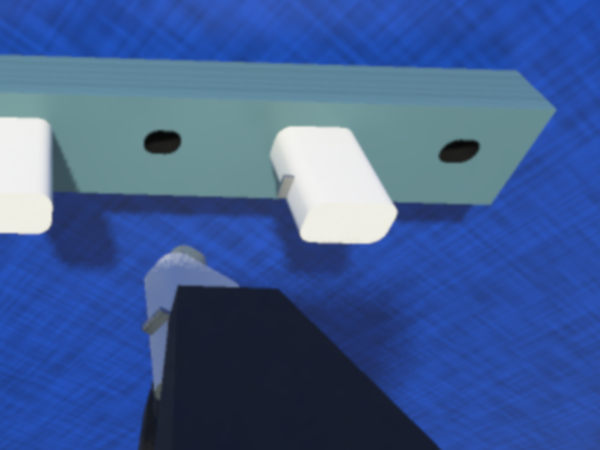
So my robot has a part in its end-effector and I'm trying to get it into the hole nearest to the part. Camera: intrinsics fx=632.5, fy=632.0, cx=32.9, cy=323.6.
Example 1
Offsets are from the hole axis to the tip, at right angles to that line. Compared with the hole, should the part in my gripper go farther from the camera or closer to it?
It should go closer to the camera.

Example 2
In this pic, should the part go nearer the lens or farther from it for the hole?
Nearer

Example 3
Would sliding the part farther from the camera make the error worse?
Yes

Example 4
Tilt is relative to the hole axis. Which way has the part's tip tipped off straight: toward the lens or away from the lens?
Away from the lens, by 6°.

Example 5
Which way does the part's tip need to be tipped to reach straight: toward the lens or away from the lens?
Toward the lens, by 6°.

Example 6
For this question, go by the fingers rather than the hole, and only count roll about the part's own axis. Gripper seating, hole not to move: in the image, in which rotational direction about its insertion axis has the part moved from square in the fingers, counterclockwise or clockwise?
Clockwise

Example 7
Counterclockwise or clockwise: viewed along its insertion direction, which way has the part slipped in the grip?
It has slipped clockwise in the grip.

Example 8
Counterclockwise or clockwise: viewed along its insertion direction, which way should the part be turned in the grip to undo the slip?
It should be turned counterclockwise in the grip.

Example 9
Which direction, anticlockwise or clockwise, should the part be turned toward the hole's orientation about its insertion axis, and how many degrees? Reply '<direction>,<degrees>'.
anticlockwise,29
